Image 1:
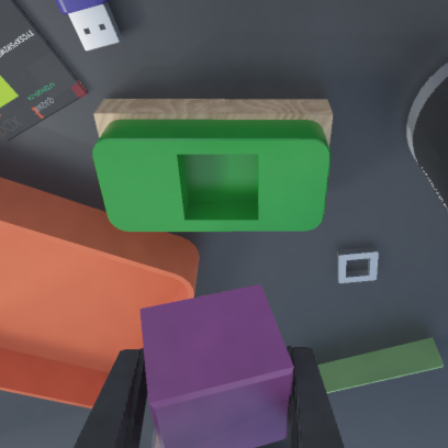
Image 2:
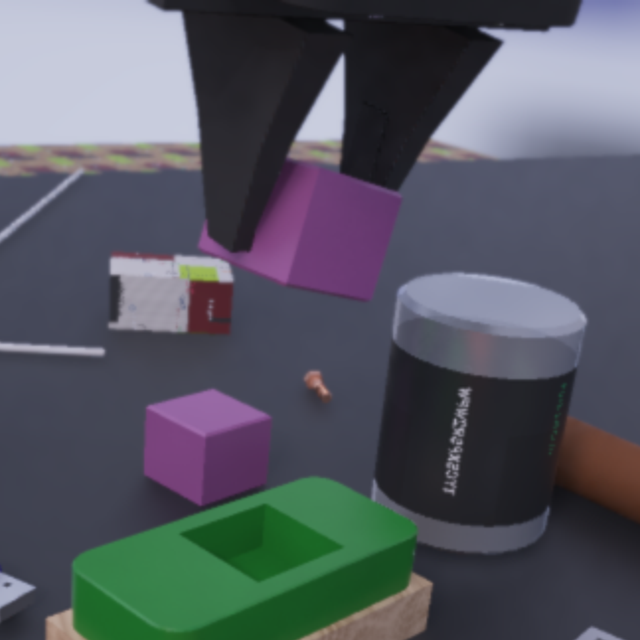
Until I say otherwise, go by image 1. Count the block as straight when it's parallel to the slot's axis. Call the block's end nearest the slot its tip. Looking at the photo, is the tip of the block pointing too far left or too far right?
It's pointing too far left.
